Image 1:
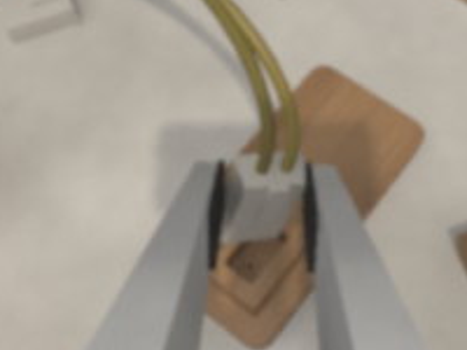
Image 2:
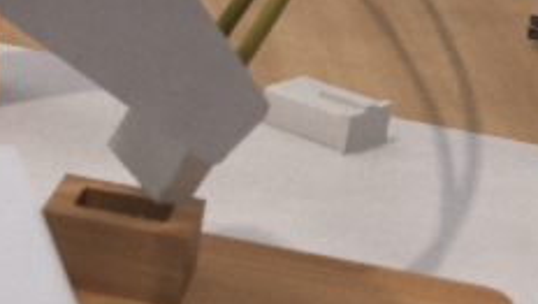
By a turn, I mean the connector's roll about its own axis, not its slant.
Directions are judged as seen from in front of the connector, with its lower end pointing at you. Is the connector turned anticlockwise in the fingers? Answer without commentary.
No
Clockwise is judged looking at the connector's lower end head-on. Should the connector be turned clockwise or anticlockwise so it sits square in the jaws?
Anticlockwise
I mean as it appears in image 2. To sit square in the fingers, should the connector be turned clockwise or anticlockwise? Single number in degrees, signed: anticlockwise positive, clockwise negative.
-19.7
